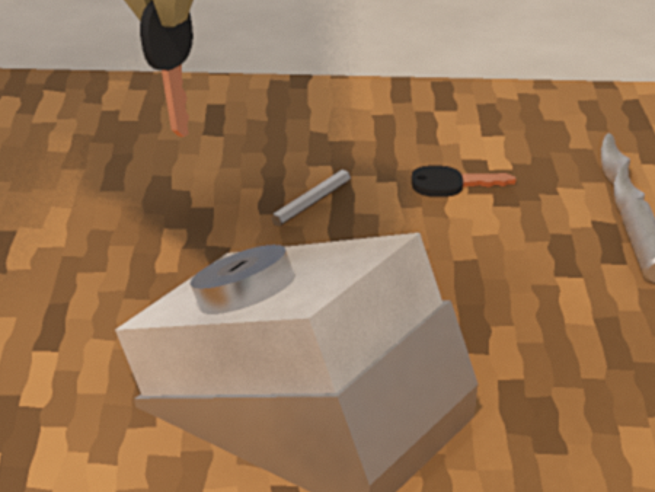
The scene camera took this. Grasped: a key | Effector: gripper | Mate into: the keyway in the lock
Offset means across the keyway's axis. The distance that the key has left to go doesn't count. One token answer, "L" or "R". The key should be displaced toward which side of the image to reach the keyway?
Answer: R

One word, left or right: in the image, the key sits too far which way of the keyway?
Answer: left

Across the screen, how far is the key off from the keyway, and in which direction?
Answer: 1.4 mm to the left

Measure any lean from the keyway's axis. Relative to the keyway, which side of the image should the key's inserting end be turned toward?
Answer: Right

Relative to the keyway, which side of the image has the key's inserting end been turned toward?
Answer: Left

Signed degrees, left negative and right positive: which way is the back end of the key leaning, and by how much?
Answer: +10.9°

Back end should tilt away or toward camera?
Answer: away
